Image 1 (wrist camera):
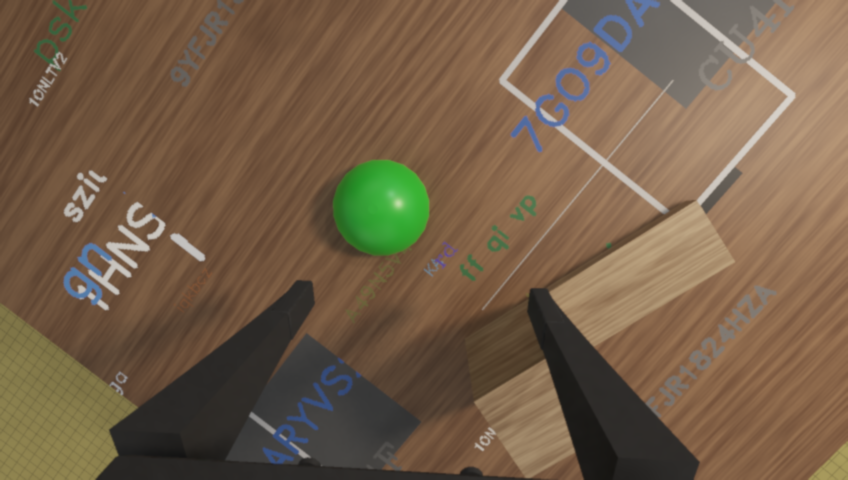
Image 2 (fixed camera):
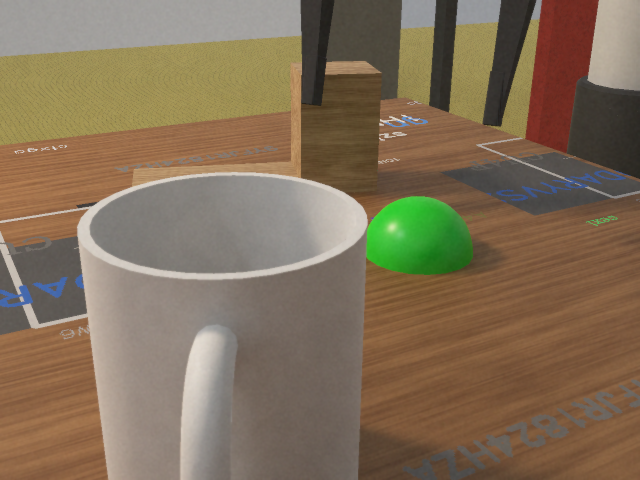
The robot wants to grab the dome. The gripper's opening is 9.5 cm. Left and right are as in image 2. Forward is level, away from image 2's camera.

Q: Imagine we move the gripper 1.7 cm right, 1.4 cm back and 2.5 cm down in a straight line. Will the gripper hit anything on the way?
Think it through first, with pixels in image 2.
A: Path of the gripper's tip: (397, 114) to (429, 166)
Height above the table: 6.1 cm to 3.6 cm
Nothing is in the way.
Answer: No
